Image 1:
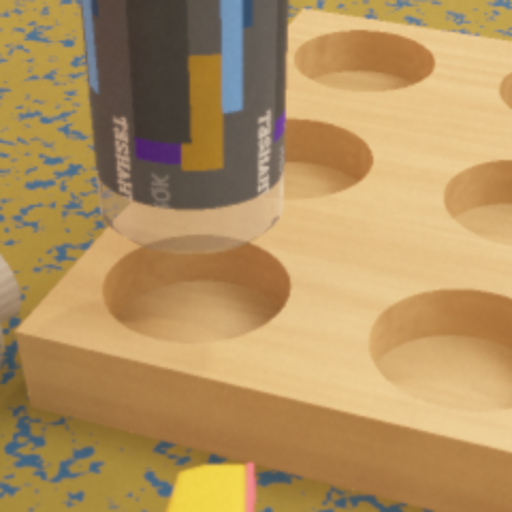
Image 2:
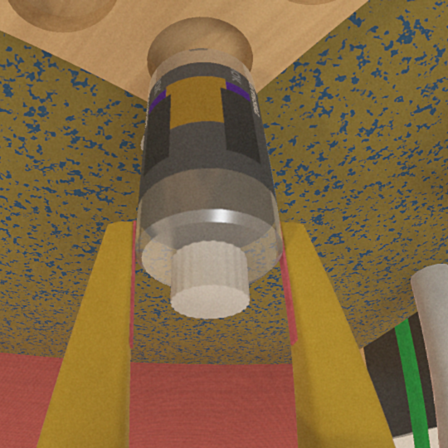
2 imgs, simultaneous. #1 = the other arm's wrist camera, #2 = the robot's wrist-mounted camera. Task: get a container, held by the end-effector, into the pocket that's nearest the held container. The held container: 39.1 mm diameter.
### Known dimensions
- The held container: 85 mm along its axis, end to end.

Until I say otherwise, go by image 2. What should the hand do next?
Swing the container's tail end 2° away from the camera, pivoting on its leading end. Then push it straight in.
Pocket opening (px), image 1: (197, 285)
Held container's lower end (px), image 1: (192, 212)
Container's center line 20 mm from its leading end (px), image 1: (189, 122)
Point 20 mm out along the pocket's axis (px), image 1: (192, 207)
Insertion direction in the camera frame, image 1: [-0.01, 0.70, 0.72]
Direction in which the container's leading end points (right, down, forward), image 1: [-0.04, 0.73, 0.69]
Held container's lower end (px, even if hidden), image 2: (201, 90)
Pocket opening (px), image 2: (200, 62)
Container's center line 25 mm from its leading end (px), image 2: (204, 134)
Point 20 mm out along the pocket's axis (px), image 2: (203, 92)
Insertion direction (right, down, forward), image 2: [0.00, -0.85, 0.53]
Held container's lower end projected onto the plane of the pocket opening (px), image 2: (198, 62)
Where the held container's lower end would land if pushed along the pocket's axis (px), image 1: (196, 284)
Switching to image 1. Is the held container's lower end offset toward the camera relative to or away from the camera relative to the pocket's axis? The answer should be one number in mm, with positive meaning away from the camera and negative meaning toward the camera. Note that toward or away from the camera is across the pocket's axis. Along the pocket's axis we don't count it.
1
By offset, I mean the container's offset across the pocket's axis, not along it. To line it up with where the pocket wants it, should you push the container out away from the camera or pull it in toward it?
Pull in
